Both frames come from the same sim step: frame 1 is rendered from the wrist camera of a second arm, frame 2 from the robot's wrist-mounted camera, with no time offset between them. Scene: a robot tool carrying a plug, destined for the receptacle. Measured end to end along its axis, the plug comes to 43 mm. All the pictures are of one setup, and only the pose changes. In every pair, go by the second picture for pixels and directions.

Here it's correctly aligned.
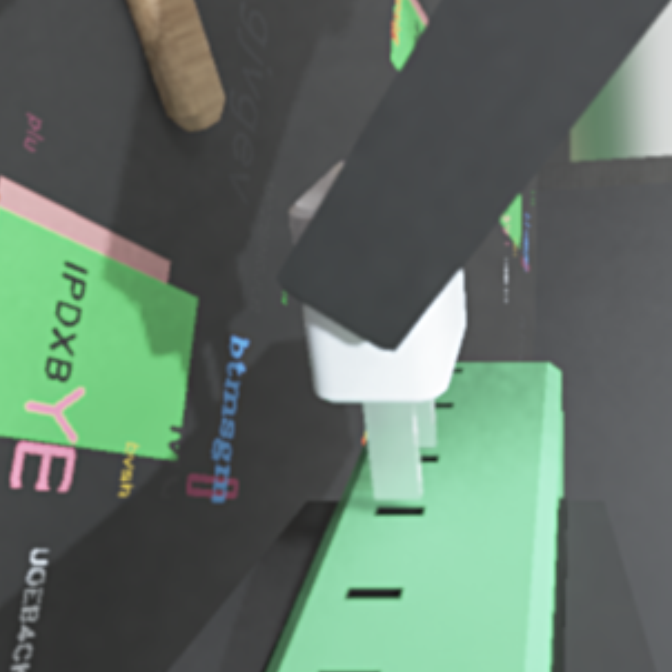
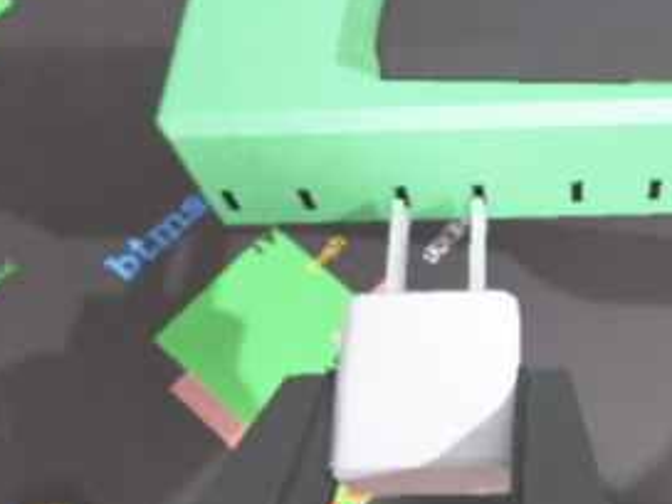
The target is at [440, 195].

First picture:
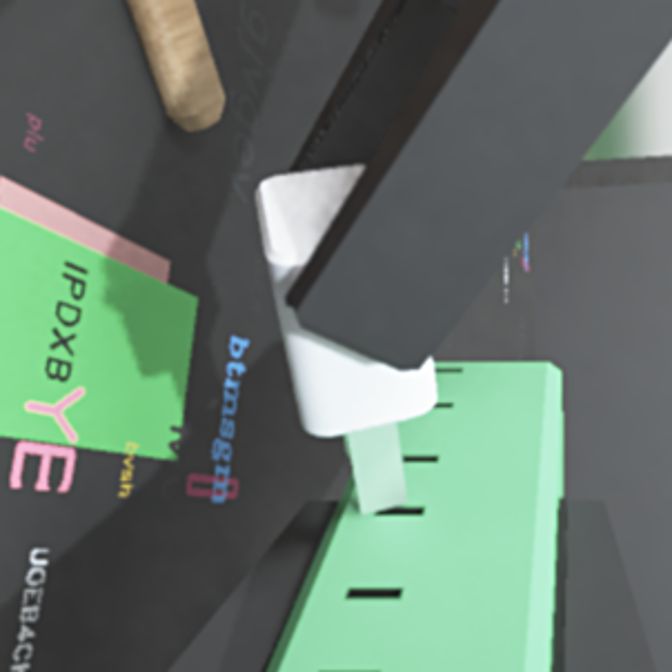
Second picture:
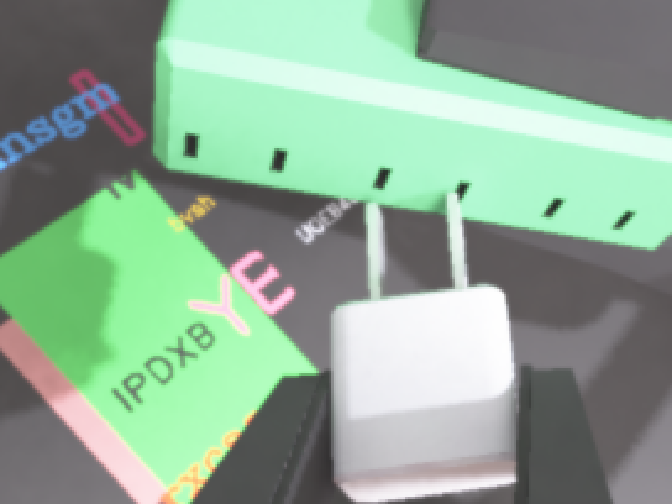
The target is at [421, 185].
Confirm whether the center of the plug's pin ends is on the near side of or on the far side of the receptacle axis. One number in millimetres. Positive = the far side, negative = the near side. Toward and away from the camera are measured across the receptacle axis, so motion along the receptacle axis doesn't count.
+4.6

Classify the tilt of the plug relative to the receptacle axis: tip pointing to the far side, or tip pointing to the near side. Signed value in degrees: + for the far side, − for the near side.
-1

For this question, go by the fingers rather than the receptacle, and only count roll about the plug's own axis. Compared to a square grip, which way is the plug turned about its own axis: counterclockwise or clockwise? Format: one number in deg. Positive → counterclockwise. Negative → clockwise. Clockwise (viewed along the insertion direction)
0

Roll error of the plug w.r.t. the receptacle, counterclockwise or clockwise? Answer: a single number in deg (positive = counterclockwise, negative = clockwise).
+22

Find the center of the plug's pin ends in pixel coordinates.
[414, 205]

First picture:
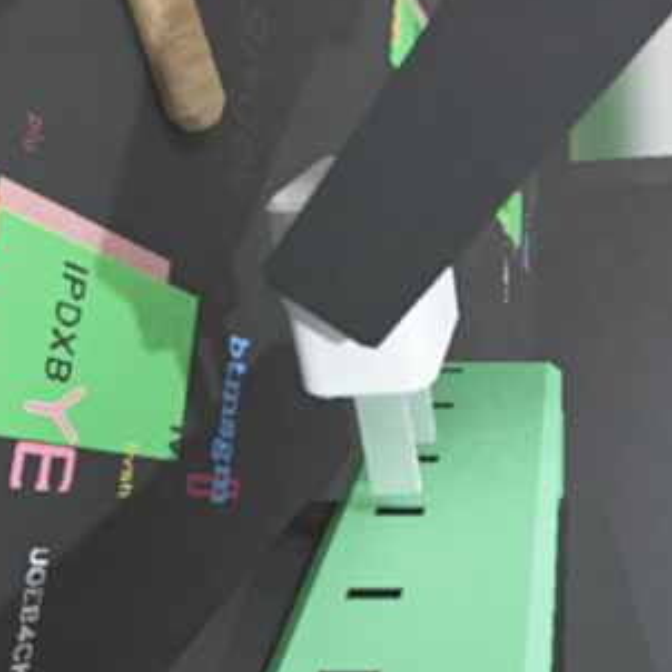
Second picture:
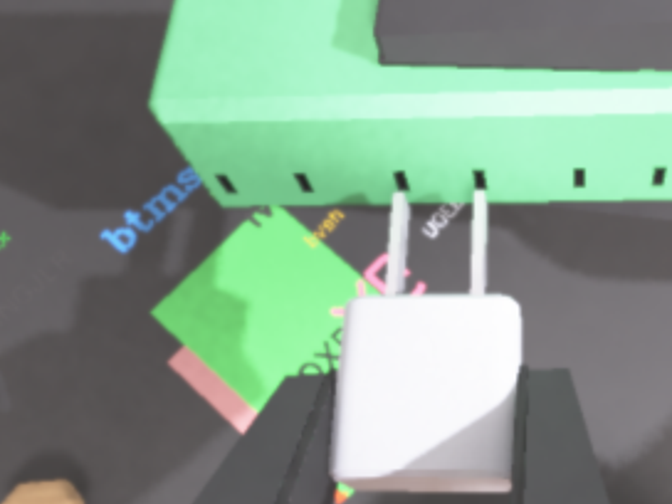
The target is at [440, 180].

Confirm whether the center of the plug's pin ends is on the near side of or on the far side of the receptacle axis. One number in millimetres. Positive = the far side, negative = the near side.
0.0

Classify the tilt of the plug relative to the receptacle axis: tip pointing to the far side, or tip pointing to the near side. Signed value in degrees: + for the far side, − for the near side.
-3

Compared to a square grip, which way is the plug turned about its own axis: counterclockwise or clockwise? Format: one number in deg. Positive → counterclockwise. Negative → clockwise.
-1

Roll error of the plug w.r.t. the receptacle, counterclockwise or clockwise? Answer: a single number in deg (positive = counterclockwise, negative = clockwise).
0

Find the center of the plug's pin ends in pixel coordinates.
[441, 198]

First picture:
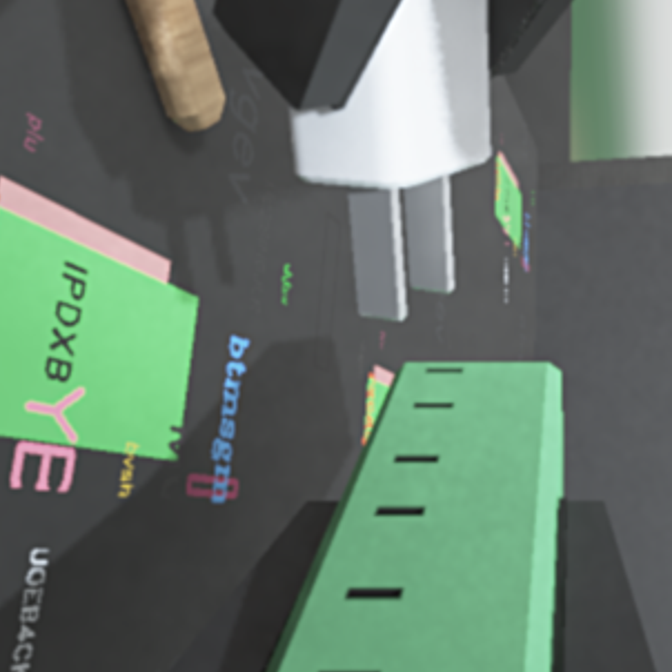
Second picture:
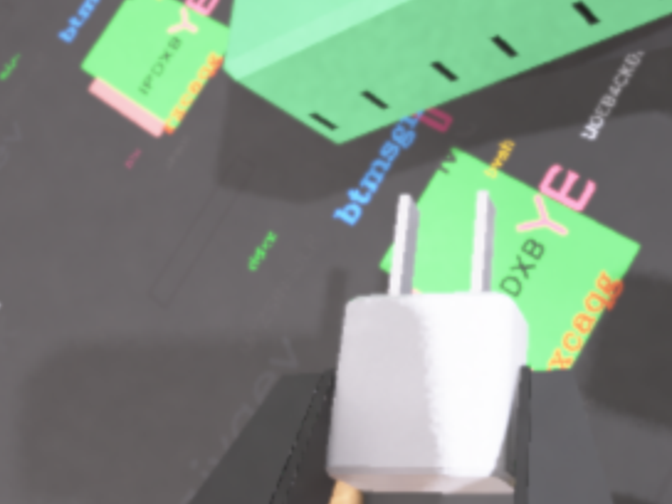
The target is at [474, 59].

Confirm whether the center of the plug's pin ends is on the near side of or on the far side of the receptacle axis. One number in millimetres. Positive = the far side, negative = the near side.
+1.2

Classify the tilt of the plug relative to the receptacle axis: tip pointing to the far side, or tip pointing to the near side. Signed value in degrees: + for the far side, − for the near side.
-3

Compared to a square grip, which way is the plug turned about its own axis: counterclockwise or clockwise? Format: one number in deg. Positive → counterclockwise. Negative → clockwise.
+9

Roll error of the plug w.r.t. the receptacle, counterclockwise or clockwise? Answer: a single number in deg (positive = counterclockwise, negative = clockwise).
-21

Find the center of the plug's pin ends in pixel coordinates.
[449, 200]

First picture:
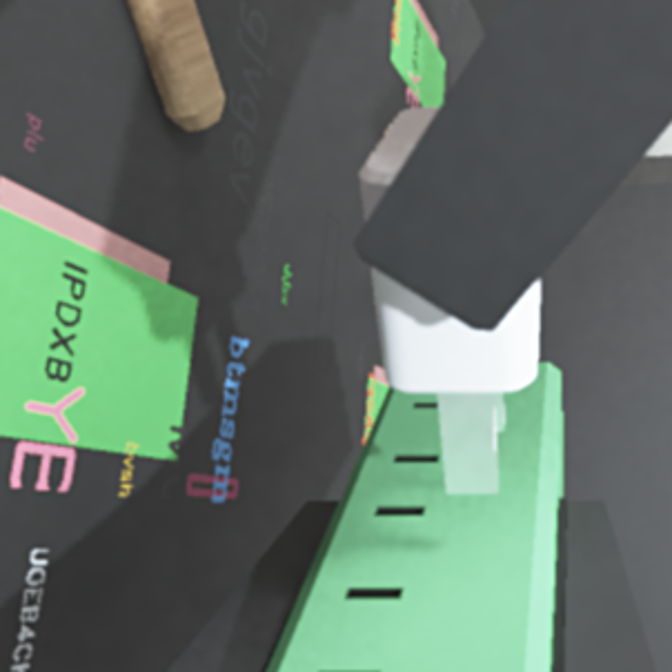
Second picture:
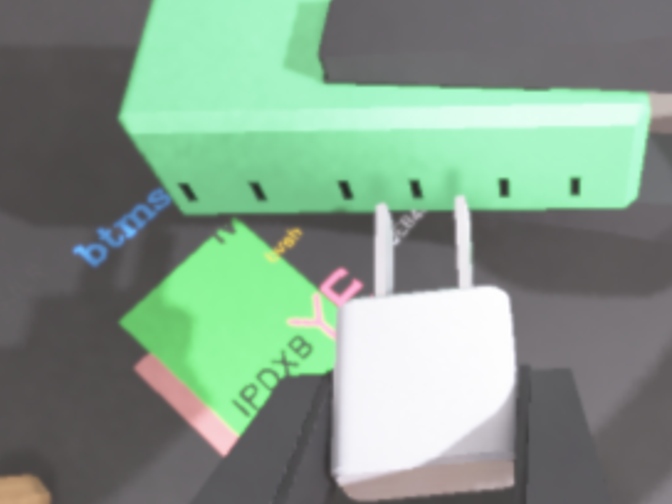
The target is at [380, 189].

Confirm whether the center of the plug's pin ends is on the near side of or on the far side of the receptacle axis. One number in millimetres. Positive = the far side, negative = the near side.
-13.1

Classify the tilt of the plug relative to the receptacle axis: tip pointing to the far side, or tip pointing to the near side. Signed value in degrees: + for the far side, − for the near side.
+1

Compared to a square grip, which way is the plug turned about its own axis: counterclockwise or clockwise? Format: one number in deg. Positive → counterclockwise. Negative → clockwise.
0

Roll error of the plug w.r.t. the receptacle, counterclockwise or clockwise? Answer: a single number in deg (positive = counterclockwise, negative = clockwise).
+1

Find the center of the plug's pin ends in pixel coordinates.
[423, 208]
